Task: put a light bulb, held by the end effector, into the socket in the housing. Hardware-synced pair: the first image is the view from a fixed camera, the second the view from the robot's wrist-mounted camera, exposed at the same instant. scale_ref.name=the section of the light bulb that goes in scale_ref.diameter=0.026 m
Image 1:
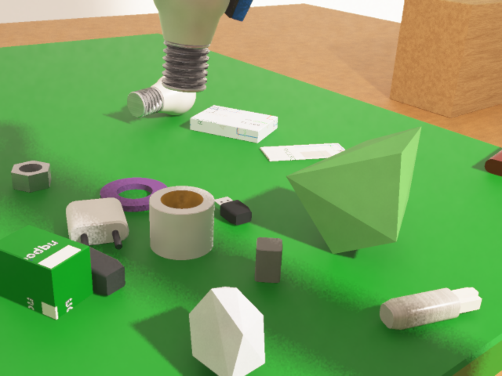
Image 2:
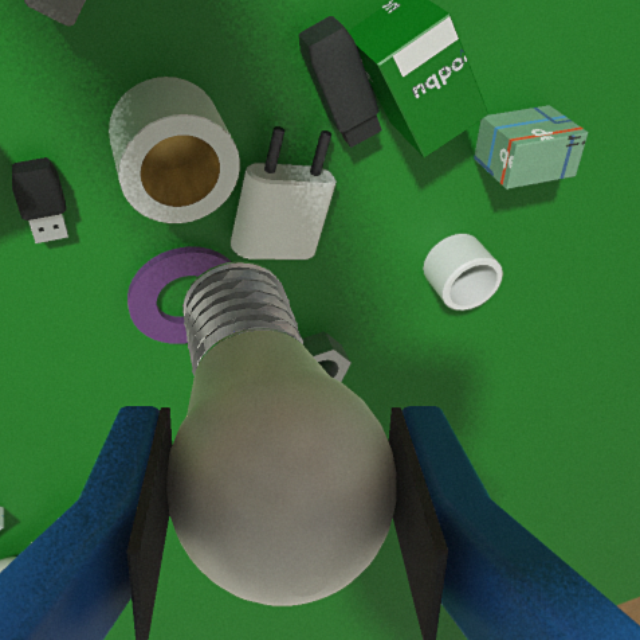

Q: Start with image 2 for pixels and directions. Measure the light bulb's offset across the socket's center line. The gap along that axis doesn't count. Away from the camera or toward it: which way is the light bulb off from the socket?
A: toward

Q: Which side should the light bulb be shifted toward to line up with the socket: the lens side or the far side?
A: the far side

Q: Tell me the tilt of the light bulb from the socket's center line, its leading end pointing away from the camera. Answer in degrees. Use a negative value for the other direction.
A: 1.3

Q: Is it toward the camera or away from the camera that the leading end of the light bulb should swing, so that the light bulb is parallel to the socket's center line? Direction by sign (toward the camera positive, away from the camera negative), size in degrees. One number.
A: 1.3

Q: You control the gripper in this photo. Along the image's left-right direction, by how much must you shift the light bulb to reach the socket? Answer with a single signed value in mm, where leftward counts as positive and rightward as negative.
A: +1 mm
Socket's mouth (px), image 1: (182, 199)
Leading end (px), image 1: (184, 87)
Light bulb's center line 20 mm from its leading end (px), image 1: (186, 51)
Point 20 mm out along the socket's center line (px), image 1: (182, 169)
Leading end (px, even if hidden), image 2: (233, 300)
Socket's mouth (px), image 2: (180, 172)
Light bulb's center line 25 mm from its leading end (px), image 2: (252, 372)
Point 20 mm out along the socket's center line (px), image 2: (192, 203)
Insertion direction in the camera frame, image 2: [-0.27, -0.59, 0.76]
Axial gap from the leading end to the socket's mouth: 72 mm
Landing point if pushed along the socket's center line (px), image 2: (180, 164)
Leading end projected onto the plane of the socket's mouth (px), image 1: (183, 201)
